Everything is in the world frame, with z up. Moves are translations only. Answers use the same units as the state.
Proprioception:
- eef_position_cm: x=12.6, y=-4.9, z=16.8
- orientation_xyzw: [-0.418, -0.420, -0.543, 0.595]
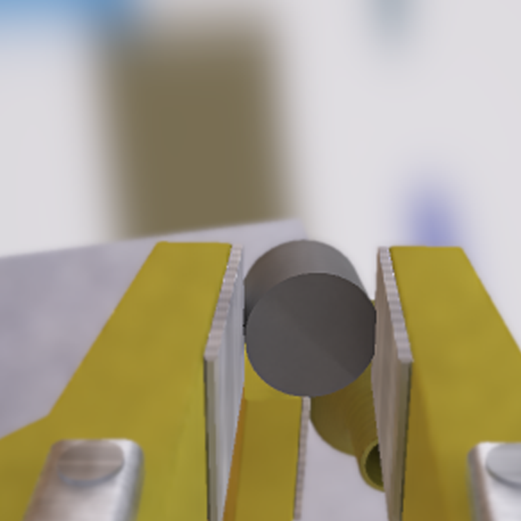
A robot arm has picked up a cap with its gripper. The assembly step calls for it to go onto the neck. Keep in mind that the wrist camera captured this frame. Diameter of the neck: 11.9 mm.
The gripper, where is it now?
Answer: x=12.6, y=-4.9, z=16.8

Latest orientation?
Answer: [-0.418, -0.420, -0.543, 0.595]
